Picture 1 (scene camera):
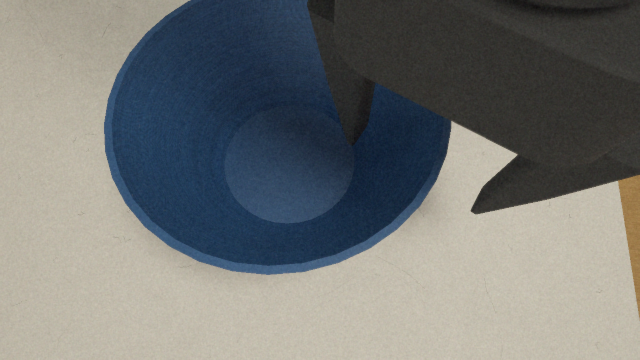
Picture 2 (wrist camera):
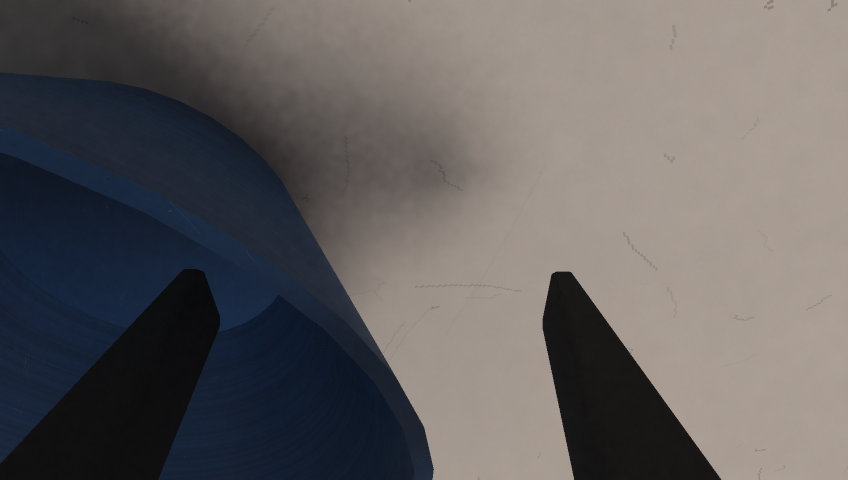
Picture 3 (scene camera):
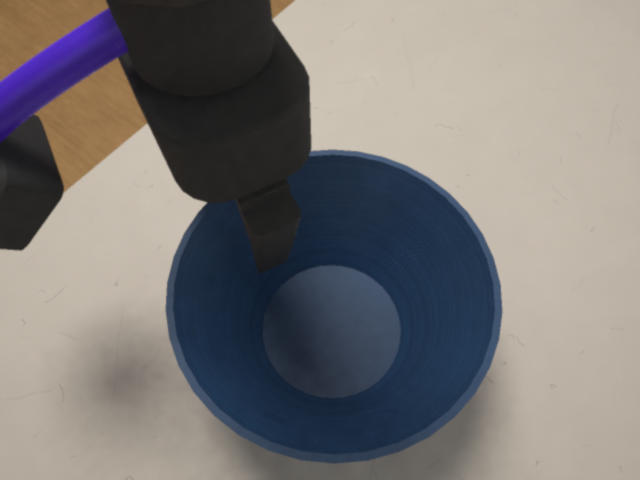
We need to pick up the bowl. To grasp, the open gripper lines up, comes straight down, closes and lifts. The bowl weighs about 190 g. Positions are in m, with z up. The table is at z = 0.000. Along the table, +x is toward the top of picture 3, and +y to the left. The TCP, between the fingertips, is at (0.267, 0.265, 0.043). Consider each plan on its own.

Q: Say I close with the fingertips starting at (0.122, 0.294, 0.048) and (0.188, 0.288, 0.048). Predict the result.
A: A finger hits the bowl on the way in.

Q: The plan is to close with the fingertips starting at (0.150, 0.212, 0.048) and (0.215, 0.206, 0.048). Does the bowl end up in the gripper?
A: No

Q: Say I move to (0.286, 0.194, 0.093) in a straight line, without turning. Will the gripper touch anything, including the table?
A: No.
